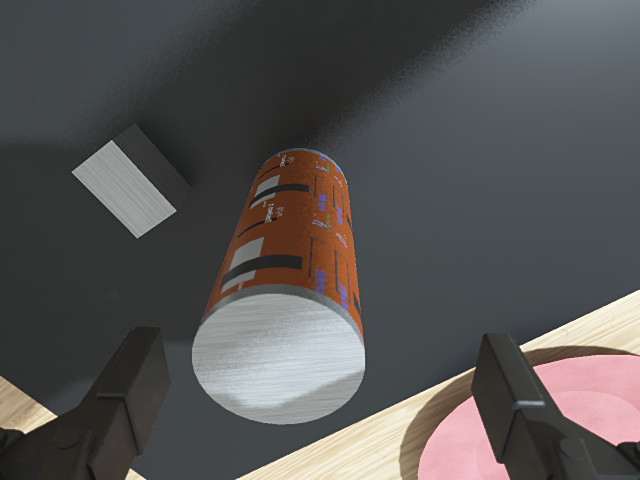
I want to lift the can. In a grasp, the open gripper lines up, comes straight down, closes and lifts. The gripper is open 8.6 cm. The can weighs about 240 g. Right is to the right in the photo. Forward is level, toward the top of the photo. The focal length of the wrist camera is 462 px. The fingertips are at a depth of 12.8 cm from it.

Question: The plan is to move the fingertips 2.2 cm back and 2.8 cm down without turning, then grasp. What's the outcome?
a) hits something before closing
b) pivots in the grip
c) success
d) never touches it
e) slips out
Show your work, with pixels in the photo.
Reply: Open fingertips: (200, 347) and (444, 351)
Their height above the table: 11.5 cm
Way in: clear.
The fingers overlap it by 1.9 cm from their tips.
Width at the pads: 5.4 cm
Once gripped, the pads press on it about 5° from head-on.
Weight: about 240 g
Center of mass: (292, 254), 1.1 cm horizontally from the middle of where it's gripped
The pads can hold that.
Answer: c
